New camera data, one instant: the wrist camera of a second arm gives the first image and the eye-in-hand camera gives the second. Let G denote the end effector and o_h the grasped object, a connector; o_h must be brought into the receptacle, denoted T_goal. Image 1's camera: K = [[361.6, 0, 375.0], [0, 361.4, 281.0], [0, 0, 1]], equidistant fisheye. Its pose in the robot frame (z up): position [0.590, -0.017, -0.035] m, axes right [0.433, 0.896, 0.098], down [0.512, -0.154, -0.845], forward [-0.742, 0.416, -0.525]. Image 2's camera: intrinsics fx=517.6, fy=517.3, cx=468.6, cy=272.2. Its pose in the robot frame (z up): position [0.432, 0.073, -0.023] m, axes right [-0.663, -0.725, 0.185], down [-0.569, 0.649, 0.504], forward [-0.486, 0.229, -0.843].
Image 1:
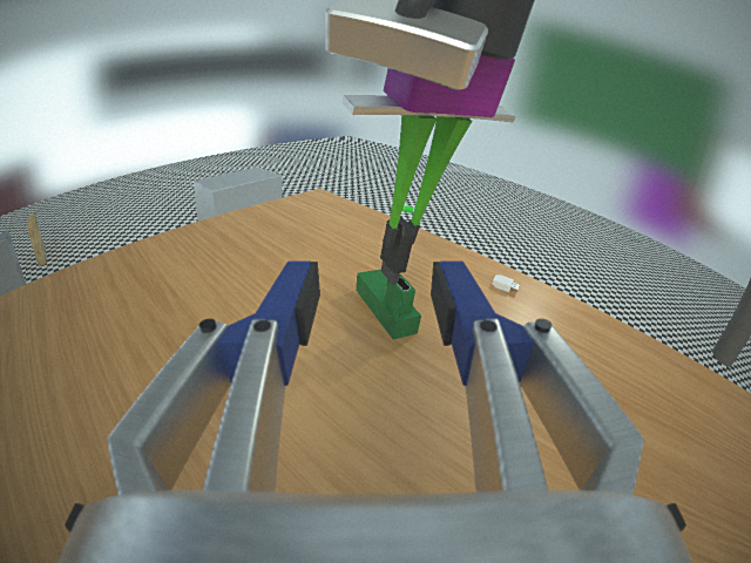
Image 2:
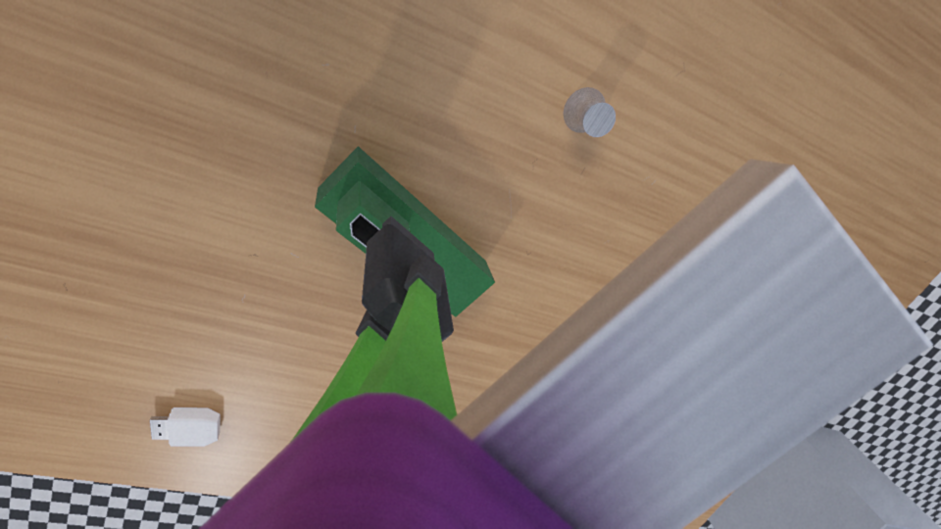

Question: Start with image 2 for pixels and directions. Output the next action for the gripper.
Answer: Tilt the connector's tail end 4 degrees right, pivoting on its leading end. Shift the connector 1.1 cm left. Then slide it straight in.
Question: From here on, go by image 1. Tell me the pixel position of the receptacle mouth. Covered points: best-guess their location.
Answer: (401, 283)
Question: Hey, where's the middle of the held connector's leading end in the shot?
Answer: (389, 277)
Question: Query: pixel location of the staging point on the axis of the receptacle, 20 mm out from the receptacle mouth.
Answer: (404, 262)
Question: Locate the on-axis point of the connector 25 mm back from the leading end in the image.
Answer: (395, 252)
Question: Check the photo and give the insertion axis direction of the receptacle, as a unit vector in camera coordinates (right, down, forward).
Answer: [-0.10, 0.85, 0.53]
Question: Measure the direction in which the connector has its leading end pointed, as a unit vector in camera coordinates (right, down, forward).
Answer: [-0.16, 0.83, 0.53]
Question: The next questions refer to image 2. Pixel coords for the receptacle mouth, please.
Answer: (375, 240)
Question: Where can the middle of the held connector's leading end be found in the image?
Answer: (405, 241)
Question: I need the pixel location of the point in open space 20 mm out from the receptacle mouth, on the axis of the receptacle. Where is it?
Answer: (377, 267)
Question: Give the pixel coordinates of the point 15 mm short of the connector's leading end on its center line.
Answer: (406, 261)
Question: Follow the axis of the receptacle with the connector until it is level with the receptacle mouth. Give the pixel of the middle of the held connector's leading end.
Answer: (405, 237)
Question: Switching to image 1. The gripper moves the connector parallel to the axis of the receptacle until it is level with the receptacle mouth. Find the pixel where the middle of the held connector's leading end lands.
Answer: (389, 280)
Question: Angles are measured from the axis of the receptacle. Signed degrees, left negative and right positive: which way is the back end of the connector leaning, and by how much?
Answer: +4°
